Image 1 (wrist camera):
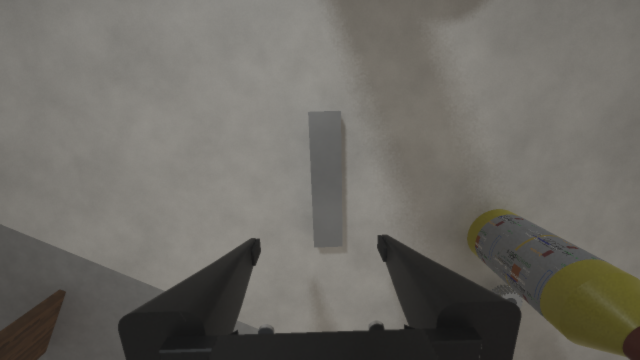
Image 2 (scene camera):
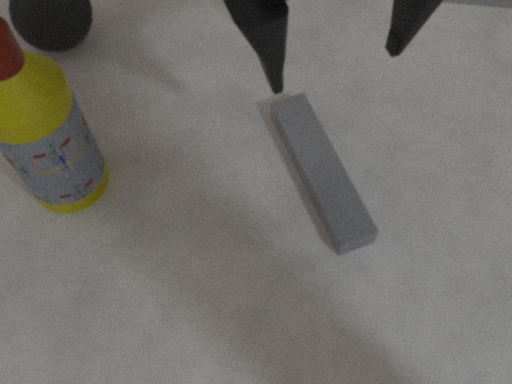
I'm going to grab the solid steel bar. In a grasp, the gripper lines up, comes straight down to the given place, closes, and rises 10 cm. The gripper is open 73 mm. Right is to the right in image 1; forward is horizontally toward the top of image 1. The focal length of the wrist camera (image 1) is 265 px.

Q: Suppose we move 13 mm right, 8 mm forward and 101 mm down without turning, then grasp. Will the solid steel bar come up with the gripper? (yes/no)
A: yes
